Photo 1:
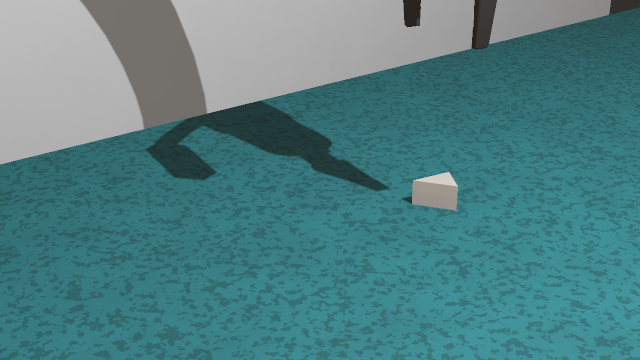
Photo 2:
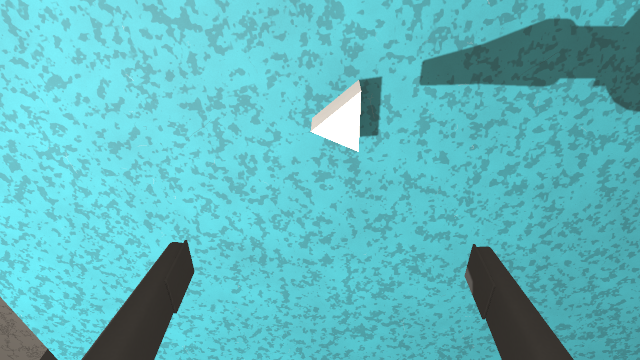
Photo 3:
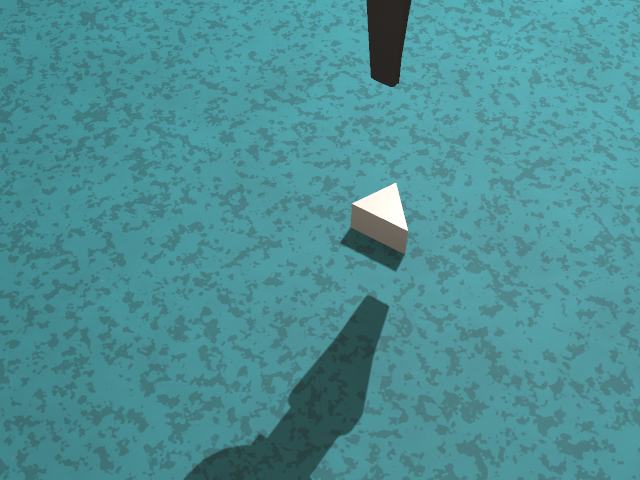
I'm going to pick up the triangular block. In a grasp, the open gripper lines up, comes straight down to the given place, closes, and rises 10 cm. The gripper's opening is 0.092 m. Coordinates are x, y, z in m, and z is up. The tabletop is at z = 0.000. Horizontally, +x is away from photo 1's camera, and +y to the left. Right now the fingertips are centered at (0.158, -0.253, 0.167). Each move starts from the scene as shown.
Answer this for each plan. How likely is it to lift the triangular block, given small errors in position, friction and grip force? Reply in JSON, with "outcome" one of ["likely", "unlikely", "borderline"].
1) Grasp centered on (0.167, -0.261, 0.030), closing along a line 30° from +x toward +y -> {"outcome": "unlikely"}
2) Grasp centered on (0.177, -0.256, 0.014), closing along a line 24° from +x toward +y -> {"outcome": "likely"}
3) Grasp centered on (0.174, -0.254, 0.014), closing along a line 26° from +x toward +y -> {"outcome": "likely"}
